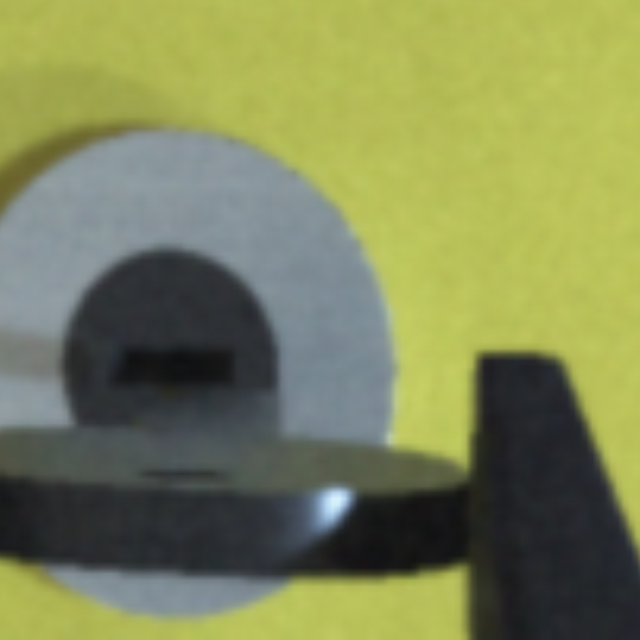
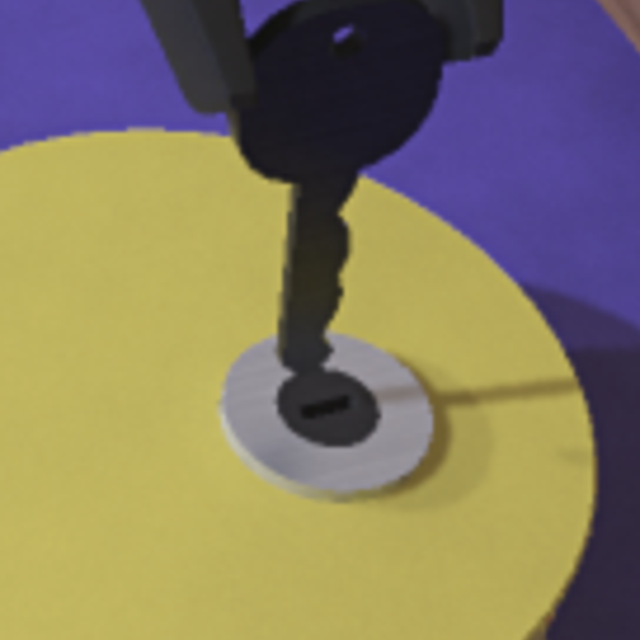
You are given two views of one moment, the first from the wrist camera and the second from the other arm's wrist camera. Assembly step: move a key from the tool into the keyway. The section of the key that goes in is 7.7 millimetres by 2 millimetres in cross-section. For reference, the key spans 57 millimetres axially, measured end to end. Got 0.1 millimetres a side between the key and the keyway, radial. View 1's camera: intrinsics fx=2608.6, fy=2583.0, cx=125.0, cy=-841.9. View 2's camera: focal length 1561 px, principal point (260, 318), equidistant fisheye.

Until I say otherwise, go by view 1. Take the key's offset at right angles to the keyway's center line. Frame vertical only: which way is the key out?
Toward the bottom

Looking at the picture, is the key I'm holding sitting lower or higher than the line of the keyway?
lower

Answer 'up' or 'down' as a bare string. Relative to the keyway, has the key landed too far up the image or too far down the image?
down

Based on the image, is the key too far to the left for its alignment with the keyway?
No

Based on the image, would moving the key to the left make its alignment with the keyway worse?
No

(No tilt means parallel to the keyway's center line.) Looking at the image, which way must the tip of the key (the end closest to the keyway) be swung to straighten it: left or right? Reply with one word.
right
